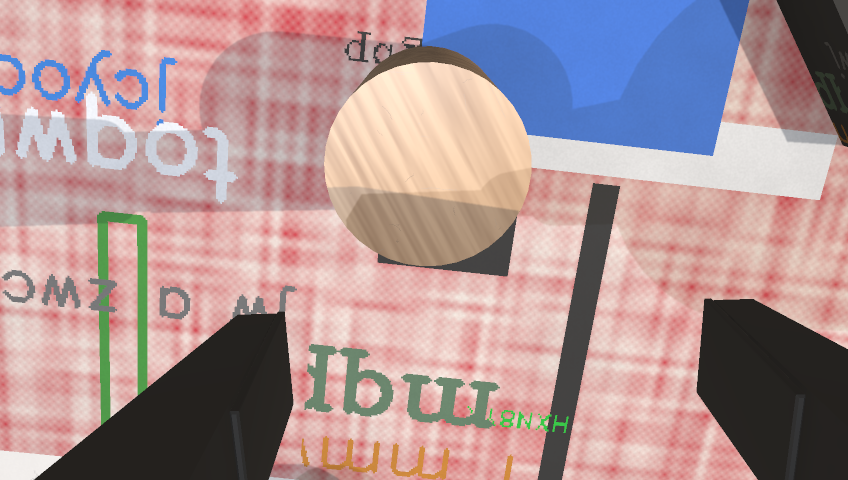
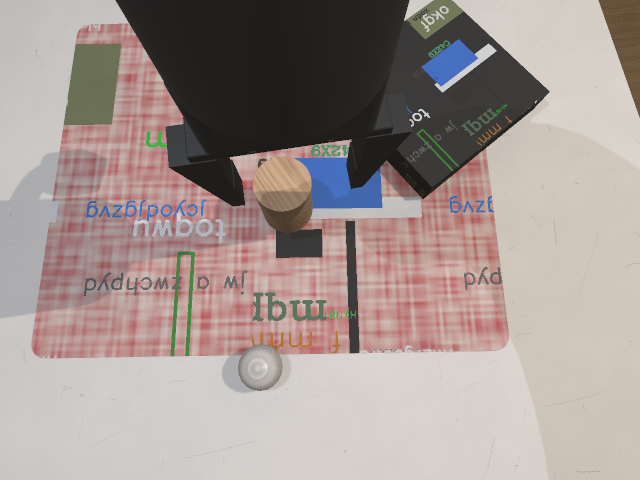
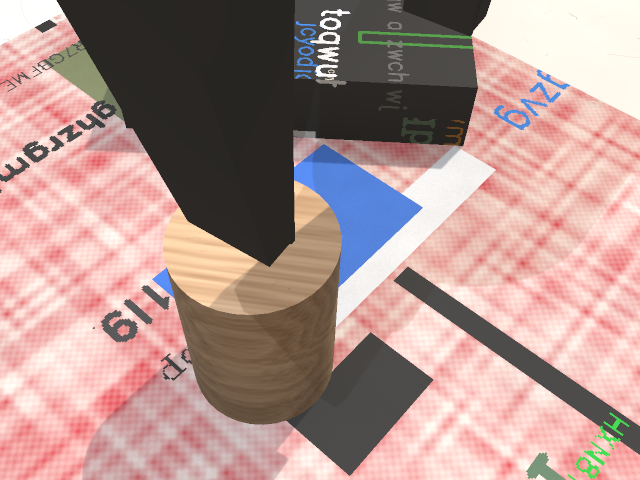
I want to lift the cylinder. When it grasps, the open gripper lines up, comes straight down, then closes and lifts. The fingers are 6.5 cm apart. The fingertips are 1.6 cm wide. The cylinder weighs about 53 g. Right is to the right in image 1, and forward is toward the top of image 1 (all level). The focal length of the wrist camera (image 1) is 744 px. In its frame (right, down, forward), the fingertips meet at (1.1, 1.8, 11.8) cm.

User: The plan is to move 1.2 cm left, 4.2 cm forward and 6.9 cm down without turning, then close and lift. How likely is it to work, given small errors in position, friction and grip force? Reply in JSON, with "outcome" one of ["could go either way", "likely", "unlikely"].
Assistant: {"outcome": "could go either way"}

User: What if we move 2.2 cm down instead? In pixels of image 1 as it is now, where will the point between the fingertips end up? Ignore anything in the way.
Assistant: (483, 299)

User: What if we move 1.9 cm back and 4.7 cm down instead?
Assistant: (473, 336)
